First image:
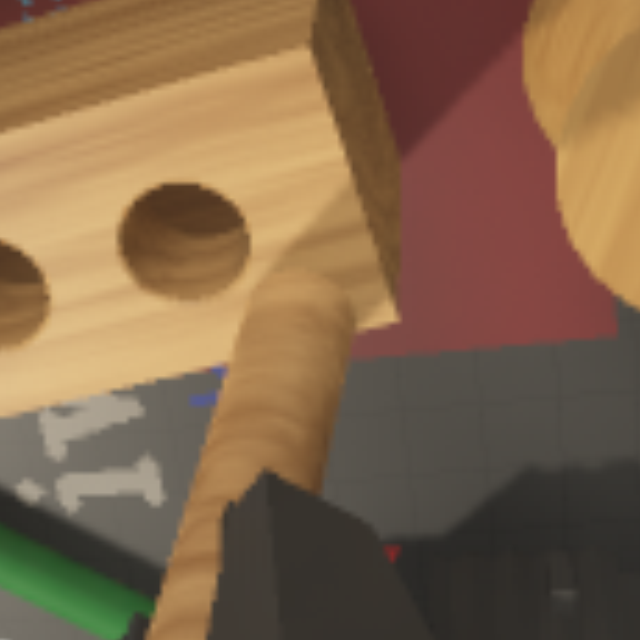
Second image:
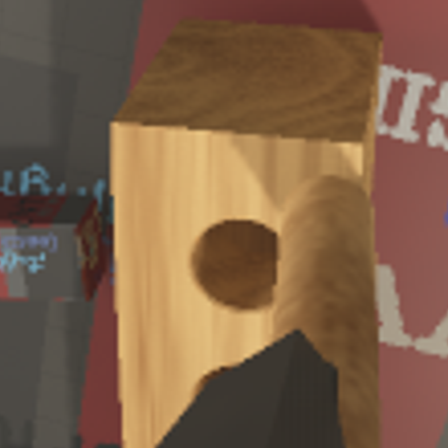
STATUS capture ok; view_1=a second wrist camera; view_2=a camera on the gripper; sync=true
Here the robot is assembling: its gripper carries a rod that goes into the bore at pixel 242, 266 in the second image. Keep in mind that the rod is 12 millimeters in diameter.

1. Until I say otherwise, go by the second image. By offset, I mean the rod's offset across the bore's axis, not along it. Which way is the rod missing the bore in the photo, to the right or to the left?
It's missing it to the right.

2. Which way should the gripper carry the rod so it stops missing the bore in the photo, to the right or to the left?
It should carry it to the left.

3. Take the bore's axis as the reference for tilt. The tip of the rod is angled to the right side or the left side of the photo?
It is angled to the left side.

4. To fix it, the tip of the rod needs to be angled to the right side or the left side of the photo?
It needs to be angled to the right side.

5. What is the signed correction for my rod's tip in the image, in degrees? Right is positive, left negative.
6°

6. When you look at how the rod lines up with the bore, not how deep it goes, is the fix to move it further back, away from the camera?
Yes

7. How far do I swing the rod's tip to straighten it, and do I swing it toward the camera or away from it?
5°, away from the camera

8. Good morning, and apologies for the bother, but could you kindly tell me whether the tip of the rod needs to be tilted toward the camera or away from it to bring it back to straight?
Away

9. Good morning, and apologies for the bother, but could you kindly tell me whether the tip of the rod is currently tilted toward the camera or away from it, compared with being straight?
Toward
